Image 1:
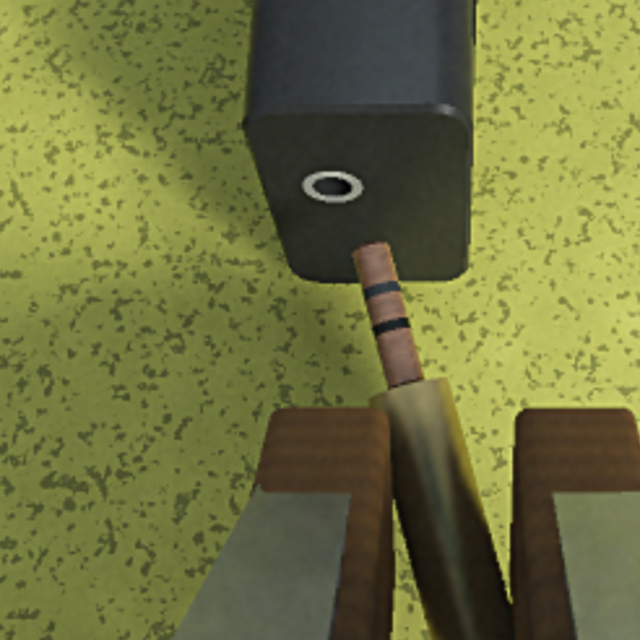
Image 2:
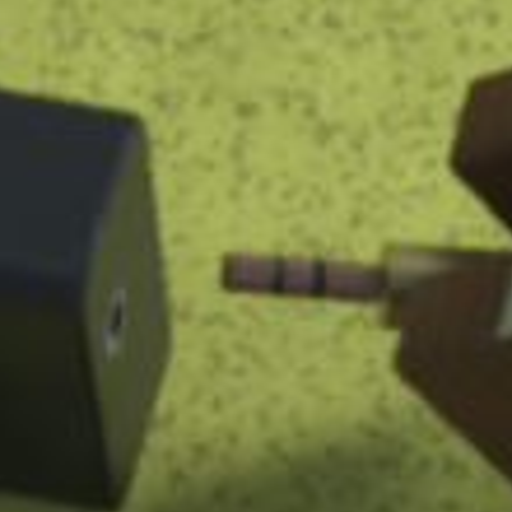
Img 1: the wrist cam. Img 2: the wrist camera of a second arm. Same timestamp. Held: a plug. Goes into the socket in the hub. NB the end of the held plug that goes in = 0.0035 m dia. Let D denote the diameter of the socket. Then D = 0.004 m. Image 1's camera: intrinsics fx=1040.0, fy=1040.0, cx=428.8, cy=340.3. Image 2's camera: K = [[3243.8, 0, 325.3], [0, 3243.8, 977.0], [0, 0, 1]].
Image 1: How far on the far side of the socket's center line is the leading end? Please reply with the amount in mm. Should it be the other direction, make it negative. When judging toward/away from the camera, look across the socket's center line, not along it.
-4.5
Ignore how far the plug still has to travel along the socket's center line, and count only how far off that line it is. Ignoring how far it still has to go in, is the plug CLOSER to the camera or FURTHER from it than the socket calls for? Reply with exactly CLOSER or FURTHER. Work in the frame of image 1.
CLOSER
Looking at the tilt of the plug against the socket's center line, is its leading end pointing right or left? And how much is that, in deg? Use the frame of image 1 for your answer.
16° left
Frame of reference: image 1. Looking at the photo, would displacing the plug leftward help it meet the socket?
Yes
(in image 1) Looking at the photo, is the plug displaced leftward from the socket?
No
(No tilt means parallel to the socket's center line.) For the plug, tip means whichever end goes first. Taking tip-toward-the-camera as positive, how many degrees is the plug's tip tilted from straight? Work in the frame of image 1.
11 degrees
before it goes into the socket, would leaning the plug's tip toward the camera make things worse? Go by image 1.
yes
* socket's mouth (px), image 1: (332, 186)
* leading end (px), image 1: (369, 244)
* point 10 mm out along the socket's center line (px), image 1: (328, 277)
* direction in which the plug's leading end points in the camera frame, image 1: [-0.26, -0.95, 0.16]
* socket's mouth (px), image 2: (116, 320)
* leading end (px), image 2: (221, 271)
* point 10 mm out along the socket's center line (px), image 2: (228, 341)
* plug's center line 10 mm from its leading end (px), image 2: (337, 280)
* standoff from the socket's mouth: 8.6 mm
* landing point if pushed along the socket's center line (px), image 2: (124, 253)
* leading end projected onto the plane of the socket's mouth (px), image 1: (371, 164)
